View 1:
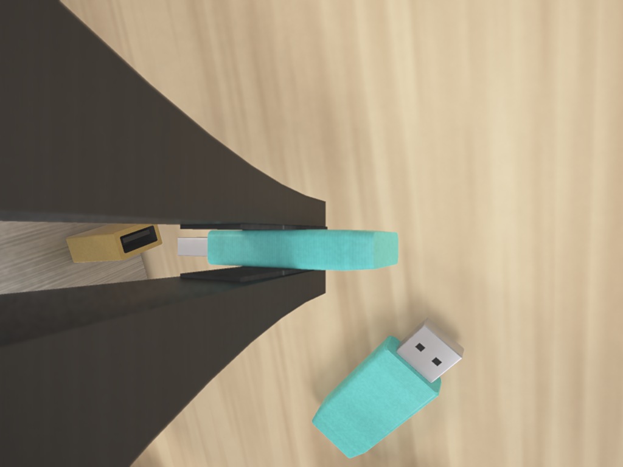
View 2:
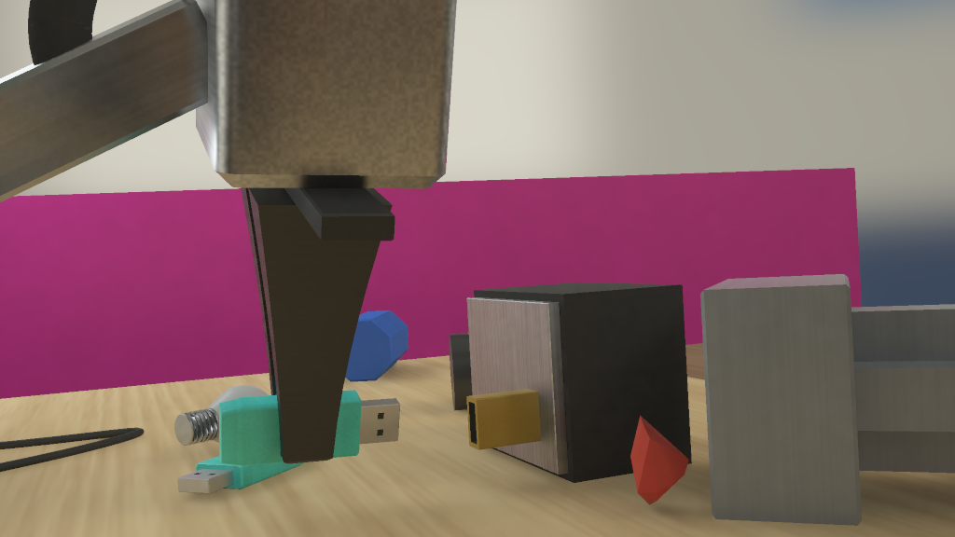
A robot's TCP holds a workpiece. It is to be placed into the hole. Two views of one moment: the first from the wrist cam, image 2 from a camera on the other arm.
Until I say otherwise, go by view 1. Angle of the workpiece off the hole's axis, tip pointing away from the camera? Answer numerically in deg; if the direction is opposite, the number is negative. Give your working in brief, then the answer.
Tip at (194, 245)
50 mm back along its center line: (383, 249)
If it were straight, that would be at (384, 233)
The difference has a component of 1.6 px towards the camera
At about 1.47 px/mm, that's 1.6 / 1.47 = 1.1 mm
Its rear end leans asin(1.1 / 50) = 1° that way, so its tip points away from the camera
Answer: +1
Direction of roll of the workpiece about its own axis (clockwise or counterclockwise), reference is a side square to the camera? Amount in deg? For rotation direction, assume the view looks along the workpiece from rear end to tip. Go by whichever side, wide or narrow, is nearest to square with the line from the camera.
2 deg counterclockwise
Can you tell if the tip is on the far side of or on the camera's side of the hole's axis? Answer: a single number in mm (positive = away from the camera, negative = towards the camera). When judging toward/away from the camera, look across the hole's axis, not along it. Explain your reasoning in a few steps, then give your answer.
View 1: tip at (194, 245), hole at (139, 238)
View 2: tip at (397, 419), hole at (472, 422)
Let g be the gap along the axis, d the offset away from view 1's camera, and s the offset downward in view 1
s ≈ 3.0 mm
In view 1 it looks 12.8 mm out along the axis: 0.65 g + 0.76 d - 0.01 s = 12.8
In view 2 it looks 22.0 mm out along the axis: 0.93 g + 0.15 d + 0.33 s = 22.0
Solving: g = 23.0 mm, d = -2.8 mm
Answer: -2.8
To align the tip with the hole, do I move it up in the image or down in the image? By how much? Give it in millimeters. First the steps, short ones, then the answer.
Tip at (194, 245), hole at (139, 238)
Gap along the axis ≈ 23.0 mm
Pushed straight in, it lands at (132, 249)
Its miss has a component of 10.5 px down in the image
Scale that way ≈ 3.51 px/mm
Offset = 10.5 / 3.51 = 3.0 mm
Answer: 3.0 mm up
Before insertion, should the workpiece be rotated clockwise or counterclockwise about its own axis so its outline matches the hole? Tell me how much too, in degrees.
16 deg counterclockwise
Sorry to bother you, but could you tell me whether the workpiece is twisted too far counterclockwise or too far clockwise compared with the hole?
Clockwise
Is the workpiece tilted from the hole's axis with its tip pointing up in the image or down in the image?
Up
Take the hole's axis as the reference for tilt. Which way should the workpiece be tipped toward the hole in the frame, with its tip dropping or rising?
dropping
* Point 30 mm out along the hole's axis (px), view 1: (222, 231)
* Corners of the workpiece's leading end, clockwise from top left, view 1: (176, 237), (210, 236), (210, 253), (176, 255)
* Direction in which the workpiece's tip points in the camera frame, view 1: [-0.88, 0.00, 0.47]
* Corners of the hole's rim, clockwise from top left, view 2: (468, 401), (474, 403), (477, 444), (470, 441)
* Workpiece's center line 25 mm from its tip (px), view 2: (312, 426)
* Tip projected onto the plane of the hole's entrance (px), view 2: (469, 410)
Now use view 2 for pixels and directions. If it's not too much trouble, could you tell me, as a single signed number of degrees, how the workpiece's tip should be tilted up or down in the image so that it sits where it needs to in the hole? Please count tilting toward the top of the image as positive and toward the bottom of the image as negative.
+3°
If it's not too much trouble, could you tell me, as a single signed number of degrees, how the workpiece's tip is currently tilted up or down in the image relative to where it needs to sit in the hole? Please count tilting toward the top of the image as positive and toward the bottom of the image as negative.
-3°
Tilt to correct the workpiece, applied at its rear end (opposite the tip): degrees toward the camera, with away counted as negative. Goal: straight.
3°
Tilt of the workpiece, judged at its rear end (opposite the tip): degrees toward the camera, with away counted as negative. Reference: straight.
-3°
